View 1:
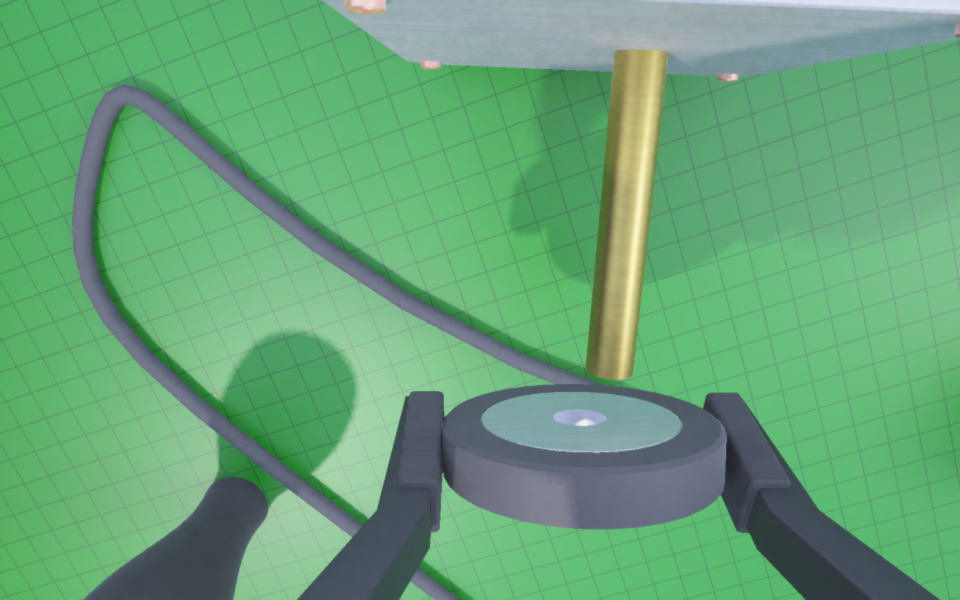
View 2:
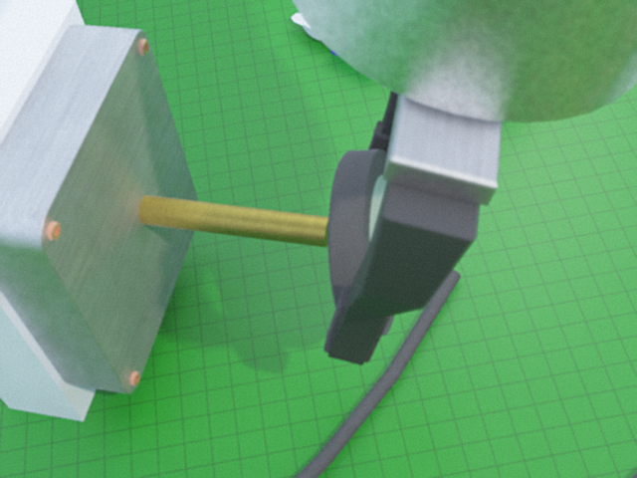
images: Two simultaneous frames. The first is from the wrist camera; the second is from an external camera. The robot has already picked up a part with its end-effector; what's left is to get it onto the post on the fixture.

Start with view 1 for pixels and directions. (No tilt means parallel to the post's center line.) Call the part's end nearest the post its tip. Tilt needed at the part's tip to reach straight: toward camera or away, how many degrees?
Toward, 7.7°
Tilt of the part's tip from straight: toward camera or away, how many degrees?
Away, 7.7°
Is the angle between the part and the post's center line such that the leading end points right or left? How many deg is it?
Left, 5.0°
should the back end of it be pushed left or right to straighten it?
left
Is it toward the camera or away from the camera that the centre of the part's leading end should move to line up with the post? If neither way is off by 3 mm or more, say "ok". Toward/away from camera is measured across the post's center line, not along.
Away
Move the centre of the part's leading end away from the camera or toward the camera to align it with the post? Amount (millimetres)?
Away, 4.9 mm
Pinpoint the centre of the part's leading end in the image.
(579, 417)
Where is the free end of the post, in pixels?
(609, 370)
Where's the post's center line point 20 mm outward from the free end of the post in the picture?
(599, 464)
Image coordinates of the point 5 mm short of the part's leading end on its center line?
(579, 442)
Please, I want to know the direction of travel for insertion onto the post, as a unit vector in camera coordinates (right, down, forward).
[0.04, -0.96, -0.27]
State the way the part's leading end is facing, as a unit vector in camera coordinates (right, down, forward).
[-0.02, -0.99, -0.12]
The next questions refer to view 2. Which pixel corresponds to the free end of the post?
(328, 232)
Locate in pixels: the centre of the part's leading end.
(351, 242)
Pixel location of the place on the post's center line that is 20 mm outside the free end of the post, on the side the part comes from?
(396, 240)
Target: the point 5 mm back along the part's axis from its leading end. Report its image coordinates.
(368, 242)
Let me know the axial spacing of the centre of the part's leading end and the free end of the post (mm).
8.1 mm
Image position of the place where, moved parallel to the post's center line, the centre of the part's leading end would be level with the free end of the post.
(323, 239)
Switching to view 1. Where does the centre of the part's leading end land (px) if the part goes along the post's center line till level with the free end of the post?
(582, 377)
